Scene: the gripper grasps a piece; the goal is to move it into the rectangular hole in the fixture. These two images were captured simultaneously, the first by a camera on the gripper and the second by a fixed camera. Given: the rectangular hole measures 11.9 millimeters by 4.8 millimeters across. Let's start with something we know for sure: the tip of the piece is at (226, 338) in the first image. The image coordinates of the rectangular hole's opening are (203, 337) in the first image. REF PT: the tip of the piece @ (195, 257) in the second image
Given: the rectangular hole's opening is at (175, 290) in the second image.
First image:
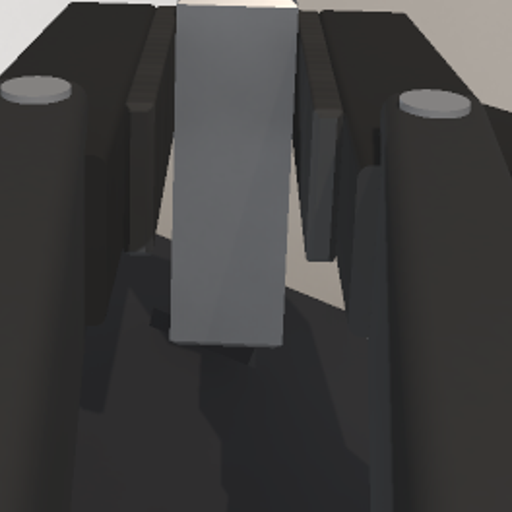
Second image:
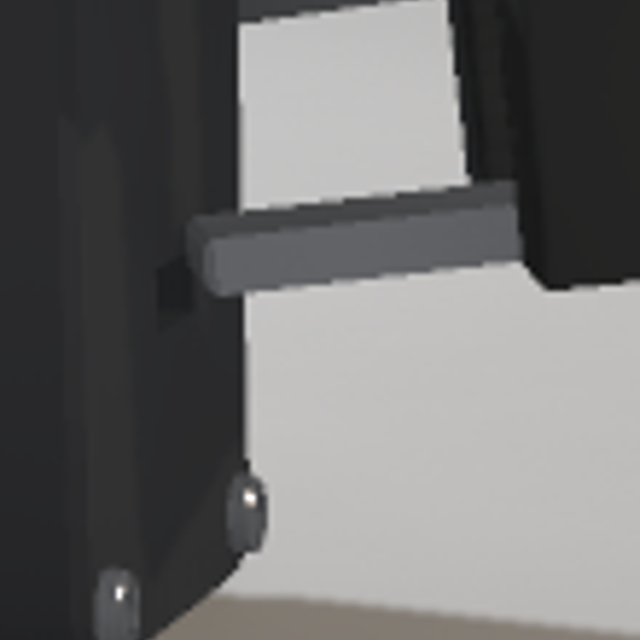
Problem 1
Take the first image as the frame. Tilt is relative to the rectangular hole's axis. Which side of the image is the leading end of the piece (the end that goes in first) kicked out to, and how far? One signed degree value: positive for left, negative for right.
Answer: -20°
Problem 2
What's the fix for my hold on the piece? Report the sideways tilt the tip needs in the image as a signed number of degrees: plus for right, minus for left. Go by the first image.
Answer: -20°
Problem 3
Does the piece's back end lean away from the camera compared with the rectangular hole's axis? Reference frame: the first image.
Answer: No
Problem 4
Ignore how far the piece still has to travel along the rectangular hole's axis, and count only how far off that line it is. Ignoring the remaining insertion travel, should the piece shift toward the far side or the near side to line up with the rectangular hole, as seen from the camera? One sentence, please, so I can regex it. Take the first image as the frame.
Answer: It should shift toward the far side.
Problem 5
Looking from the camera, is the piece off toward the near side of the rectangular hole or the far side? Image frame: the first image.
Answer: Near side
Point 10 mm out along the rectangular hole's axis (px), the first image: (239, 255)
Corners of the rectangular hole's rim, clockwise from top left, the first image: (153, 307), (254, 348), (254, 368), (149, 325)
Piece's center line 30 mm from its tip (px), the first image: (235, 61)
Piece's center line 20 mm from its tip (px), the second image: (466, 226)
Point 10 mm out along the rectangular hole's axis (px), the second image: (309, 293)
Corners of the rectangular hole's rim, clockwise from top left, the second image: (155, 270), (194, 247), (195, 310), (157, 334)
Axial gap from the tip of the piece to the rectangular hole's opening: 2.0 mm
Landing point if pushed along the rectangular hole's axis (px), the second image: (168, 256)
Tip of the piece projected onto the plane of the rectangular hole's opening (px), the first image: (218, 355)
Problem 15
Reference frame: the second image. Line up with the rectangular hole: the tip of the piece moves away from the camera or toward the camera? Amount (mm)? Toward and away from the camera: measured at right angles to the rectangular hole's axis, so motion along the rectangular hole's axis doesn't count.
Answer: Away, 2.3 mm
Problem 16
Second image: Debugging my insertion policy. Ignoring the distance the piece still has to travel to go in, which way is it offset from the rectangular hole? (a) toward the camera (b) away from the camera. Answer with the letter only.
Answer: a
